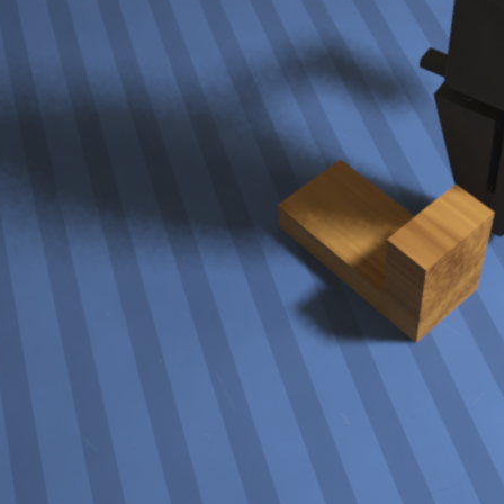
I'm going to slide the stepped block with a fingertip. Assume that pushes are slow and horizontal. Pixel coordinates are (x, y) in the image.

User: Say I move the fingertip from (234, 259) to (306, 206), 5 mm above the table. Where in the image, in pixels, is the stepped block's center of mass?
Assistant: (397, 249)

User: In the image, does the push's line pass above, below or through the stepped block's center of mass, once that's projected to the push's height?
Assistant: Above it

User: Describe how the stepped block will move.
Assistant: It slides, and turns clockwise by about 25° (seen from above).
